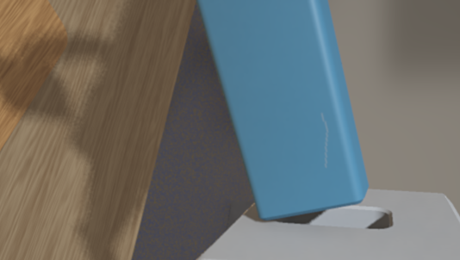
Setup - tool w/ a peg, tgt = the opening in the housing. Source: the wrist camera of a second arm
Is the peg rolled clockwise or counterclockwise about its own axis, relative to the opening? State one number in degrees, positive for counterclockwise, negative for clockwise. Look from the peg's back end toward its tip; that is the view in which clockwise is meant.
-4
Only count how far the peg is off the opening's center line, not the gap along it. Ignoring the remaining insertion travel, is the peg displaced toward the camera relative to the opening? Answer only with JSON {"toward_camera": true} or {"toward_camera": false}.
{"toward_camera": true}
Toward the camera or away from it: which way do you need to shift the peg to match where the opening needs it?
Away
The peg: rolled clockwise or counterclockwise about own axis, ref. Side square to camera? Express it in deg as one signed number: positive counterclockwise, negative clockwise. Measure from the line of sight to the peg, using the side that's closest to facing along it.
-16
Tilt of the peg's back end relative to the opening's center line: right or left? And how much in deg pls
16° left
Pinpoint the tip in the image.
(315, 204)
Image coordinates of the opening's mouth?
(332, 214)
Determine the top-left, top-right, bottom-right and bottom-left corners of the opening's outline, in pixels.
(283, 201), (388, 208), (390, 229), (268, 220)
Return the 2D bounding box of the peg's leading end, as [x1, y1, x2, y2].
[262, 188, 366, 221]
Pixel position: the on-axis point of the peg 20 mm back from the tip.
(285, 87)
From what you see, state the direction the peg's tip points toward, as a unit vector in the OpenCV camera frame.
[0.24, 0.94, 0.25]
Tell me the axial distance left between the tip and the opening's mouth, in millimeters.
3.0
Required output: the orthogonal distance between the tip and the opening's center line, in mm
5.5
